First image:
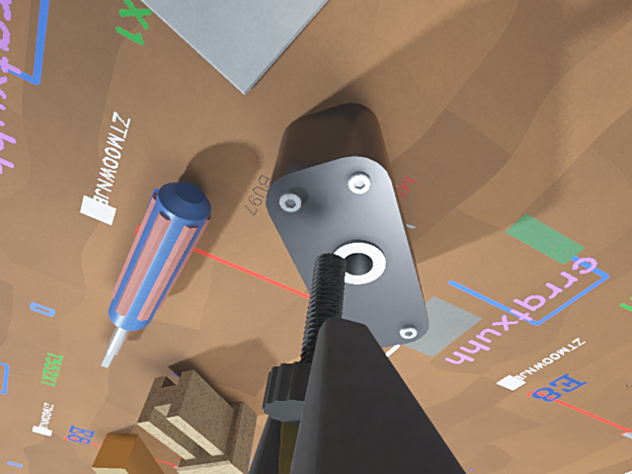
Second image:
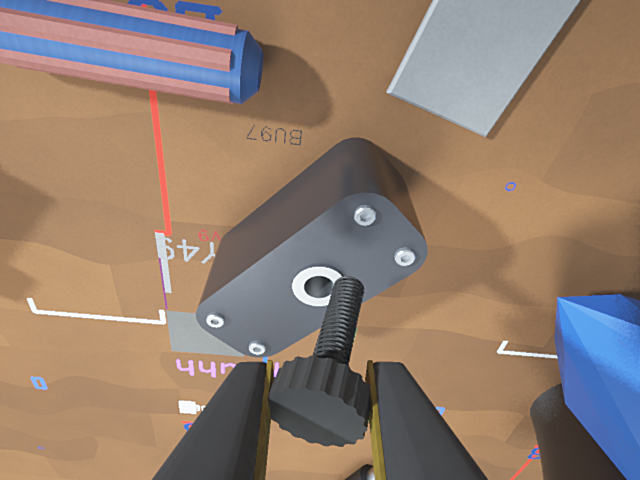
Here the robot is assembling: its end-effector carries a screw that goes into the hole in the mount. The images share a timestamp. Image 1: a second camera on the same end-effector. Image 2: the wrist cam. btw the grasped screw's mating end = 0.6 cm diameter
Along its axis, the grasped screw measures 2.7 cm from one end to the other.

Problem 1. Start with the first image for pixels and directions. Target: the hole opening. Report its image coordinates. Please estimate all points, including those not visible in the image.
(357, 264)
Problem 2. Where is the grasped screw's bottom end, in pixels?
(330, 261)
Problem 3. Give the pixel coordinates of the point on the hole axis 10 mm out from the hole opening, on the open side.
(359, 299)
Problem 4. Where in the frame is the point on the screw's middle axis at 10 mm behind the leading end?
(324, 310)
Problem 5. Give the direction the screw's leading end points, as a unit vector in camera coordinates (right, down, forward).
[0.12, -0.77, 0.62]
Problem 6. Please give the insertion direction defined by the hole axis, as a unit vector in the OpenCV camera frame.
[0.05, -0.62, 0.78]
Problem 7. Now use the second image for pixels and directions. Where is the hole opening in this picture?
(319, 287)
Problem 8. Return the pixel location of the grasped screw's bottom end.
(349, 286)
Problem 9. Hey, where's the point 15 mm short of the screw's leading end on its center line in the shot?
(332, 350)
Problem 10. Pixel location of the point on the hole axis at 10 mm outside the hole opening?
(318, 321)
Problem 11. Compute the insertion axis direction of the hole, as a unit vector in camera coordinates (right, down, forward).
[0.00, -0.60, 0.80]
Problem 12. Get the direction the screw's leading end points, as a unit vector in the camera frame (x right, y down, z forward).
[0.23, -0.59, 0.77]
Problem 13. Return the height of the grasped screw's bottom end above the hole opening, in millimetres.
8.9
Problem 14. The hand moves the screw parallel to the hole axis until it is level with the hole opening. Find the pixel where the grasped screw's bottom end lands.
(346, 257)
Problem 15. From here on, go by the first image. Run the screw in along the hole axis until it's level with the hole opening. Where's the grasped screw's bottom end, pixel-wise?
(331, 232)
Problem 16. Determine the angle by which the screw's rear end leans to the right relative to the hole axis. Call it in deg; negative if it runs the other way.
-5
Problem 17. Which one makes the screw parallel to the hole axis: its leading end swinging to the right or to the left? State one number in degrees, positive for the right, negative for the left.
-5
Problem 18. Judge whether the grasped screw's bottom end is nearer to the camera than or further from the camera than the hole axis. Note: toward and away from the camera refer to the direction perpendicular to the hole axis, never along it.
Nearer
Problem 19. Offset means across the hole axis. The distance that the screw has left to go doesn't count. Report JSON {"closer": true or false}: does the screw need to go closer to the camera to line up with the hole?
{"closer": false}
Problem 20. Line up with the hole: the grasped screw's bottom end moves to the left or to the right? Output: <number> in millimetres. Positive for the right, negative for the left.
5.3
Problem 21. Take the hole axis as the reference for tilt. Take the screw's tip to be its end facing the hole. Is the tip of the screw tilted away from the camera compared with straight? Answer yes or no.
no
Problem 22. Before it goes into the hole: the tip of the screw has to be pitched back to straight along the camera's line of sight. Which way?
Away from the lens
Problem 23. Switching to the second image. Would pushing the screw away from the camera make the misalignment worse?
No
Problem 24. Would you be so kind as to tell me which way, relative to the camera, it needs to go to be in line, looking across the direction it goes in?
Away from the camera
